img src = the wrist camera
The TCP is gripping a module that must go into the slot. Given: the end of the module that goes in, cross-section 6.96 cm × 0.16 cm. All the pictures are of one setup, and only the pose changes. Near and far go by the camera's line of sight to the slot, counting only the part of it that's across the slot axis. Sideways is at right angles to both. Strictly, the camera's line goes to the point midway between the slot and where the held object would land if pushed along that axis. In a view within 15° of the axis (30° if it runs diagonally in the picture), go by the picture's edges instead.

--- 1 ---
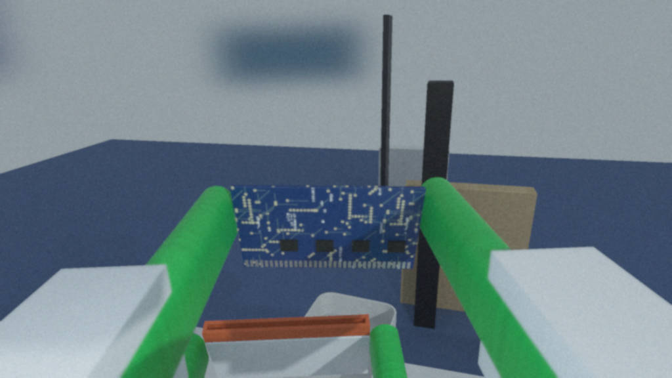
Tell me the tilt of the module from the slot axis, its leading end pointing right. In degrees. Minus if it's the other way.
-1.6
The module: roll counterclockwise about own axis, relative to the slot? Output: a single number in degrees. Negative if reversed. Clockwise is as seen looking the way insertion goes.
-2.8
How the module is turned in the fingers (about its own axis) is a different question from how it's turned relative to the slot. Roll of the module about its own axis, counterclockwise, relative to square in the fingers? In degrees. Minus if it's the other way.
-2.8
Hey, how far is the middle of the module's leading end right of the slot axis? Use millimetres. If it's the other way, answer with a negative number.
20.1
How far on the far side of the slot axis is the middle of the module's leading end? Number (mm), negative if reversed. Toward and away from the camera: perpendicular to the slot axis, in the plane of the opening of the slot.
3.1
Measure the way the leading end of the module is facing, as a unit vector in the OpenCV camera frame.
[0.00, 0.82, 0.57]

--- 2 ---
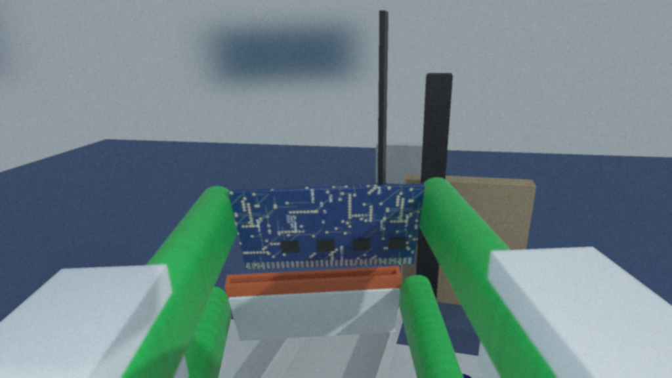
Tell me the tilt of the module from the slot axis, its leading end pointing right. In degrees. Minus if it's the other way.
-0.1
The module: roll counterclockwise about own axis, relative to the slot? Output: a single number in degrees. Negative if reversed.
-1.5
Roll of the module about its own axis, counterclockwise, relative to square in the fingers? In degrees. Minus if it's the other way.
-0.7
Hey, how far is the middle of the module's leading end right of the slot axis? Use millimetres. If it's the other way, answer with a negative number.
7.1
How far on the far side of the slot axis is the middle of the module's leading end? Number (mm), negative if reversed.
-1.1
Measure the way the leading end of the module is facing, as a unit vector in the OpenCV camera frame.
[0.02, 0.80, 0.60]

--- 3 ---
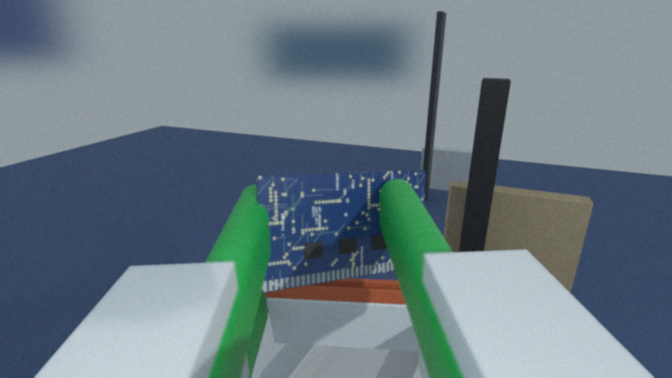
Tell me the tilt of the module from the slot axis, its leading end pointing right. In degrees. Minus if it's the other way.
0.9
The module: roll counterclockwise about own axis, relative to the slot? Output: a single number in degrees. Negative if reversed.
31.0
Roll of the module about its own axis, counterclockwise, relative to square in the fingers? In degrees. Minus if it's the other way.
24.9
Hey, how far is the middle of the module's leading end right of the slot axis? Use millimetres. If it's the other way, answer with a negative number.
-2.7
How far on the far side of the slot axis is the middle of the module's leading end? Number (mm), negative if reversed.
-4.3
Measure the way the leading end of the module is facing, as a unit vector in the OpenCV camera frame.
[0.01, 1.00, 0.10]

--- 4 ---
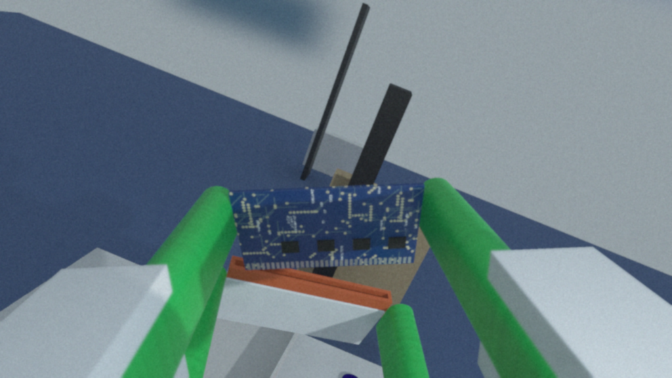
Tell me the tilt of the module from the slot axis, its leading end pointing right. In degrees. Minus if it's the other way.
21.7
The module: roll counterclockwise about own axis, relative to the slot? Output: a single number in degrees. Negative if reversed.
0.8
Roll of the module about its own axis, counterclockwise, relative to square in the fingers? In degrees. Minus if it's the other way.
0.0
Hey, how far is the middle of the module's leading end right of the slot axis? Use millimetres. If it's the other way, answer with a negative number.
2.3
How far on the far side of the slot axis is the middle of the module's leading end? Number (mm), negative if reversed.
-1.3
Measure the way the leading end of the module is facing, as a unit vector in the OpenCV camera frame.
[0.02, 0.80, 0.60]

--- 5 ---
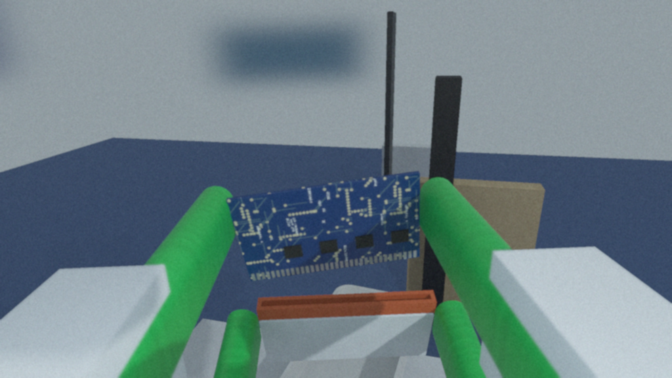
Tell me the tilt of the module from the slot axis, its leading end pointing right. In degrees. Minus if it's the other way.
5.2
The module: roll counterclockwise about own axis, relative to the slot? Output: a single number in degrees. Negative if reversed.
3.3
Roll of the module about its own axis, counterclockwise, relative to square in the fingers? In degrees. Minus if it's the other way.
3.0
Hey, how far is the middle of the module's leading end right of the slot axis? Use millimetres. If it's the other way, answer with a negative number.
-4.4
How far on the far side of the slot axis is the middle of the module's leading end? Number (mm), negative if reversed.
5.6
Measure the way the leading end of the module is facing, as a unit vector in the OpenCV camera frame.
[0.11, 0.84, 0.53]

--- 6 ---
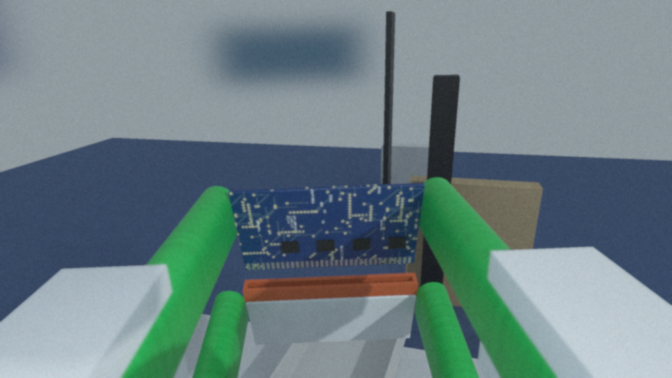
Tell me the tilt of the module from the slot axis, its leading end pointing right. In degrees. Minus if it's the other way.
0.0
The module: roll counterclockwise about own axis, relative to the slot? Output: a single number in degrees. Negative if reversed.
0.0
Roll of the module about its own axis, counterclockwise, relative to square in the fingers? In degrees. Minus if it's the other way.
0.0
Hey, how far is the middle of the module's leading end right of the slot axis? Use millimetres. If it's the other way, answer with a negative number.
0.0
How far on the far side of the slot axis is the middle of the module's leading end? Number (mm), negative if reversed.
0.0
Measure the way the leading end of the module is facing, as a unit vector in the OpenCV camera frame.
[0.02, 0.80, 0.60]

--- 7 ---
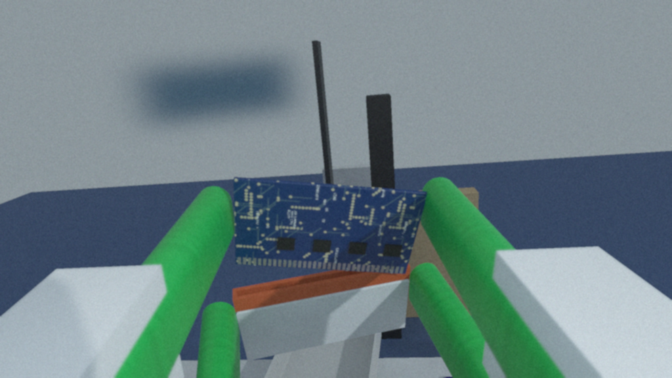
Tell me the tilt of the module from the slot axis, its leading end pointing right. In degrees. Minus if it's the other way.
-8.4
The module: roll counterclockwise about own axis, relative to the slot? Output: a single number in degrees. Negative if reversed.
-10.6
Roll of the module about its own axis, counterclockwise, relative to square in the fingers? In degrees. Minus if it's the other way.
0.0
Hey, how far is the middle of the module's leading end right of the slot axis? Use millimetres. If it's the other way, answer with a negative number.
-0.3
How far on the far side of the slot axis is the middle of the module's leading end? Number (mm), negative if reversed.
0.2
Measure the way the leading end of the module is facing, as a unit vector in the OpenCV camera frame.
[-0.11, 0.84, 0.53]

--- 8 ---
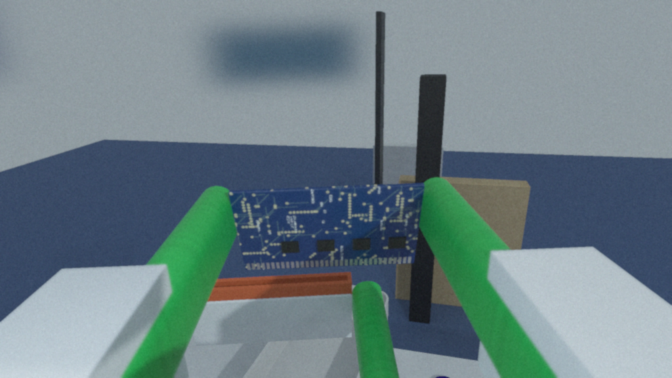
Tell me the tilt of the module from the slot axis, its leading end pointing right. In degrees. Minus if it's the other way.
0.0
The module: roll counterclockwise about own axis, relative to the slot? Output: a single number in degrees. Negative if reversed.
-0.9
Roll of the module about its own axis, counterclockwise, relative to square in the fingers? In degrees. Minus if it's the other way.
0.0
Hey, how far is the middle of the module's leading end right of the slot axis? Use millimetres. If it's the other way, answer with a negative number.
27.7
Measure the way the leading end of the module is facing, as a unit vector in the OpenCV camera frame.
[0.02, 0.80, 0.60]
